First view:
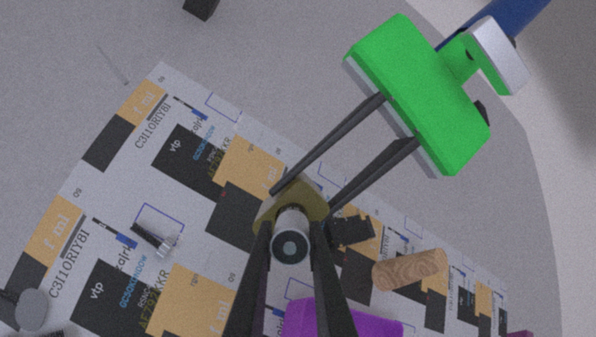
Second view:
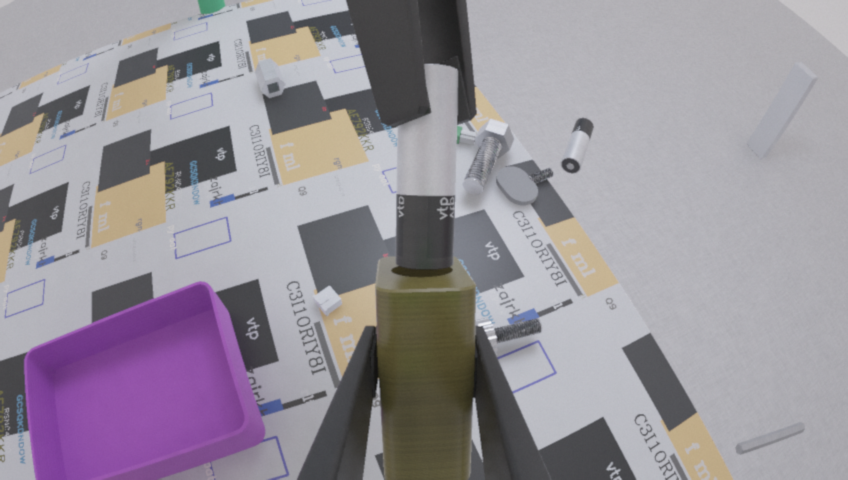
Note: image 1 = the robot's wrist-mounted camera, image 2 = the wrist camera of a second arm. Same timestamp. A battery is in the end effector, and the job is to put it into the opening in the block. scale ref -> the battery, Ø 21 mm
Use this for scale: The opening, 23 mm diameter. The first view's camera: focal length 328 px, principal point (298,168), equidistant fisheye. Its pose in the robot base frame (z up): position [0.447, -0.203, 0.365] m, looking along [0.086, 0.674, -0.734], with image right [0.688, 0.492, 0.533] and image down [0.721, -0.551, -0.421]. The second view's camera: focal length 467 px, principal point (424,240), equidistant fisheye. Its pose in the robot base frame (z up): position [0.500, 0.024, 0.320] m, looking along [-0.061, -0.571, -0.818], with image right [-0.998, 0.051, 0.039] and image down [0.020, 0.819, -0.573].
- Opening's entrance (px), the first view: (290,219)
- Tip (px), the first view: (293,216)
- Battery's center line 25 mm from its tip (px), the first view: (292,225)
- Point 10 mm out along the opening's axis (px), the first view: (290,222)
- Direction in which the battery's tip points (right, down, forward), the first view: [0.01, -0.09, 1.00]
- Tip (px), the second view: (424,264)
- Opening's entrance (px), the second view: (422,269)
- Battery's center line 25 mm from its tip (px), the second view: (425,195)
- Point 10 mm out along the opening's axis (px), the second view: (421,243)
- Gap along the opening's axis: 2.9 mm
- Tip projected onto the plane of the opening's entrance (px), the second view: (424,271)
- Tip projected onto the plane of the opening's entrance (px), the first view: (293,215)
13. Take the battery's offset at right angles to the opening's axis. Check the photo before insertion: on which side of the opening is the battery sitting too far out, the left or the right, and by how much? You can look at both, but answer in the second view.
The right, 0.9 mm
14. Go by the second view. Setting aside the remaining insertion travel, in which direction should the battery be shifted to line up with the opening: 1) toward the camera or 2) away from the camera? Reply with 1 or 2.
2
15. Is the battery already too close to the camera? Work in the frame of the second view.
Yes
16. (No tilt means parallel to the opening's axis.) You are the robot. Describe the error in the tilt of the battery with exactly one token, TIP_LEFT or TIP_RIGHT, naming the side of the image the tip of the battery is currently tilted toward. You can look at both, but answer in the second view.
TIP_LEFT
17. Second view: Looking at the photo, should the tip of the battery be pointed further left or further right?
It should be pointed further right.
